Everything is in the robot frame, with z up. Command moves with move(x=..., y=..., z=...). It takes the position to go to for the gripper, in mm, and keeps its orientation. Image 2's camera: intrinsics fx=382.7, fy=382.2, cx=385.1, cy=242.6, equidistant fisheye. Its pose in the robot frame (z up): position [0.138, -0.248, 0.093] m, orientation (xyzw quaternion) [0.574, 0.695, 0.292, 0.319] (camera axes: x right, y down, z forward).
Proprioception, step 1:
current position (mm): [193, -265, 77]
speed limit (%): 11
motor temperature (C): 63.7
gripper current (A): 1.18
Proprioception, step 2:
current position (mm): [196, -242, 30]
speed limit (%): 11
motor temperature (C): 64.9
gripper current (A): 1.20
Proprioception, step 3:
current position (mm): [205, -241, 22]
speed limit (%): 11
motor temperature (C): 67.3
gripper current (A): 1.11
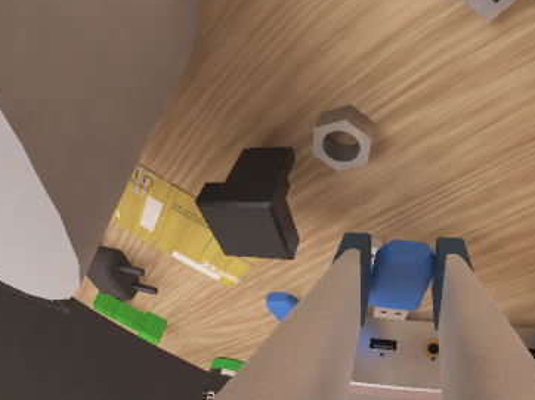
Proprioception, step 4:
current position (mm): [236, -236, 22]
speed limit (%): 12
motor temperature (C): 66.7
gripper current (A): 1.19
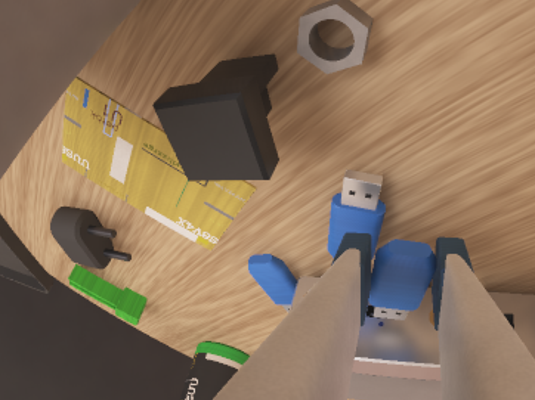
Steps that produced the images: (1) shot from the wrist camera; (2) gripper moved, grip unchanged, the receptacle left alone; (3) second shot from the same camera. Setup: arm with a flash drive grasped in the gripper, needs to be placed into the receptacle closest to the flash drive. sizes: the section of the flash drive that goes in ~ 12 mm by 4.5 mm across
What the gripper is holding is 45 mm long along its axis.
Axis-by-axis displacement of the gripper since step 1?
[43, 29, -55]
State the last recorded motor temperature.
66.7 C
